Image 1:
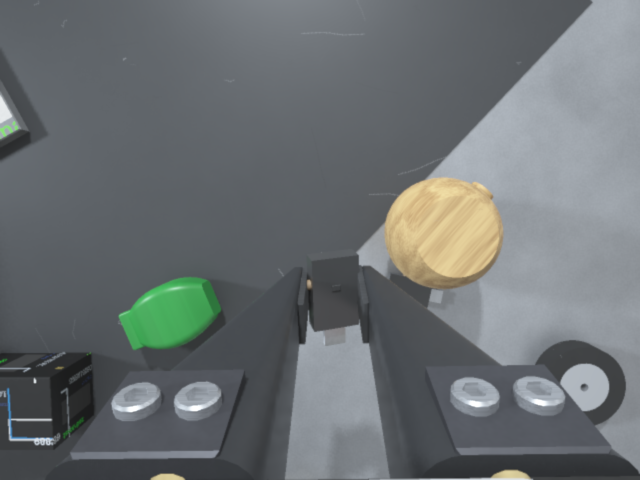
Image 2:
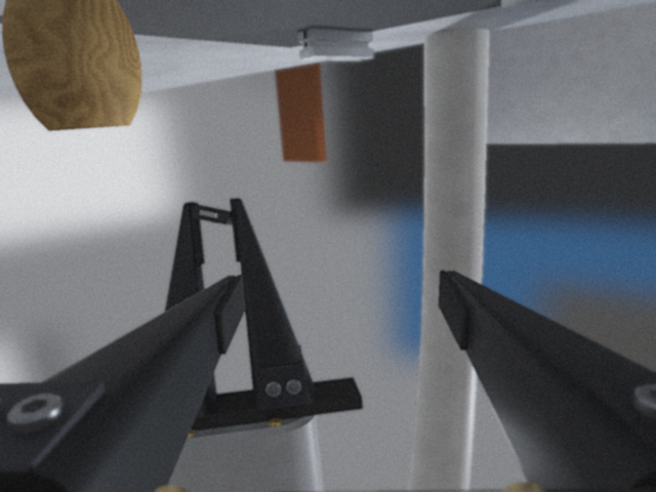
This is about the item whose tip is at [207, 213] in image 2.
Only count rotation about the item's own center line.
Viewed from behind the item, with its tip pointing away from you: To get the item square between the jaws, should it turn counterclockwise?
no

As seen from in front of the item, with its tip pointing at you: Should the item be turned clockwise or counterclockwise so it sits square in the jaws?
counterclockwise

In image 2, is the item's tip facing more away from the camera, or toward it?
toward

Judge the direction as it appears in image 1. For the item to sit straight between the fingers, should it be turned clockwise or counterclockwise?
clockwise
